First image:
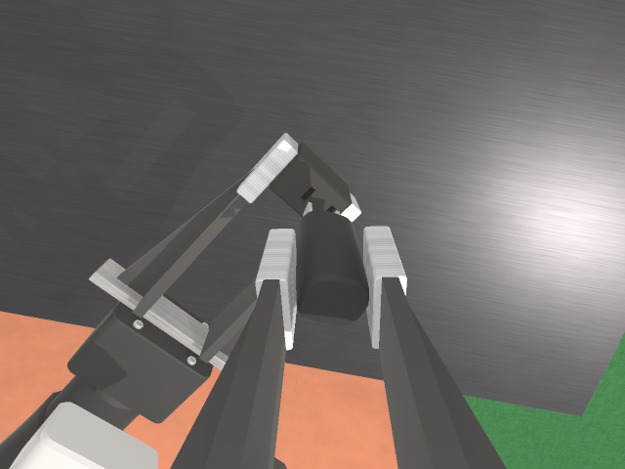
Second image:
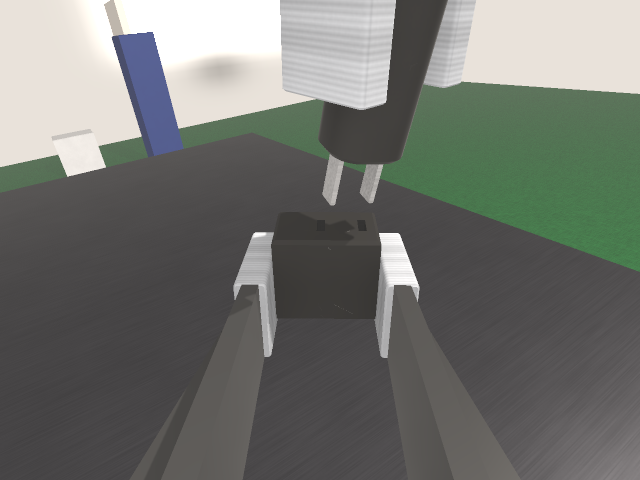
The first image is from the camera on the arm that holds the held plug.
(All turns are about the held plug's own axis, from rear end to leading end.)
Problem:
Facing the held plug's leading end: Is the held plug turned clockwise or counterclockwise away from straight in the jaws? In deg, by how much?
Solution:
counterclockwise, 24°
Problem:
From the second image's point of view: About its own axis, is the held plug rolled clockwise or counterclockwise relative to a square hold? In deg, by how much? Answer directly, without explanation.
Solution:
clockwise, 24°
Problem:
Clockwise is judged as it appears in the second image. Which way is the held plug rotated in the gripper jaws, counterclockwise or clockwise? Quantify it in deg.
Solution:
clockwise, 24°
